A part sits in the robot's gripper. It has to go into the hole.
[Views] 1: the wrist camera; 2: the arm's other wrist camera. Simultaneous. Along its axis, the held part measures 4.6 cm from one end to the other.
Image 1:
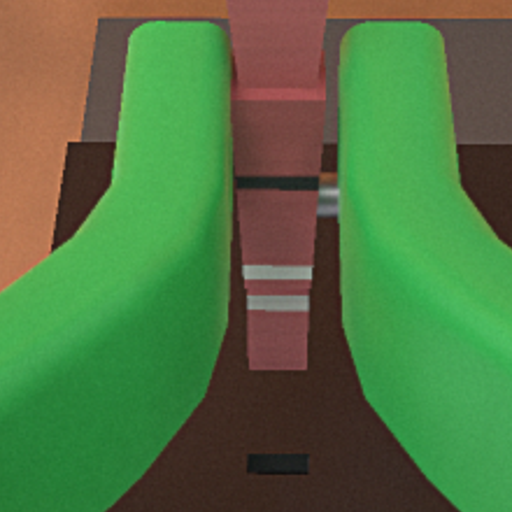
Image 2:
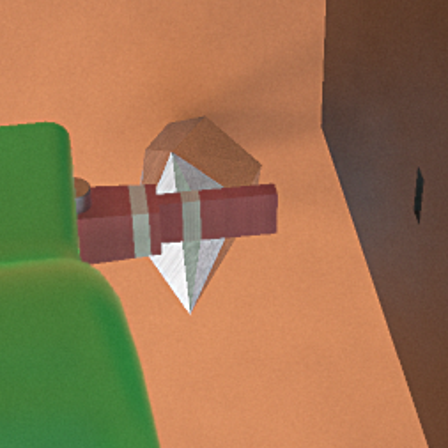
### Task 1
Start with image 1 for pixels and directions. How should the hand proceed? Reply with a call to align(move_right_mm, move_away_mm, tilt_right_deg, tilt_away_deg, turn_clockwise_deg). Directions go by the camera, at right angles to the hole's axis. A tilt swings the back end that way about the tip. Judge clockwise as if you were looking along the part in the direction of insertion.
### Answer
align(0.0, 0.0, 0, 0, 0)
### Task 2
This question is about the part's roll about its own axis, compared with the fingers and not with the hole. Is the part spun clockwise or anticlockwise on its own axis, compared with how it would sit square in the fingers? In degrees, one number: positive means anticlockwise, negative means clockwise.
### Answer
0
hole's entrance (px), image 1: (278, 464)
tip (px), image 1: (277, 363)
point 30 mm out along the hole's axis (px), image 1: (277, 217)
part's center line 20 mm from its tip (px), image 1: (277, 186)
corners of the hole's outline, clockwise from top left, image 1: (247, 453), (308, 454), (309, 474), (246, 474)
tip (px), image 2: (276, 208)
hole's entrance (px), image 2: (418, 195)
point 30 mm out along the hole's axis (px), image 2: (100, 224)
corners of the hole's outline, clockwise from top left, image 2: (417, 165), (424, 179), (419, 225), (413, 210)
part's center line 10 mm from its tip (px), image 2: (170, 218)
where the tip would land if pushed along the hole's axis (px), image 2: (418, 195)
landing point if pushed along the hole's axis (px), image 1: (278, 464)
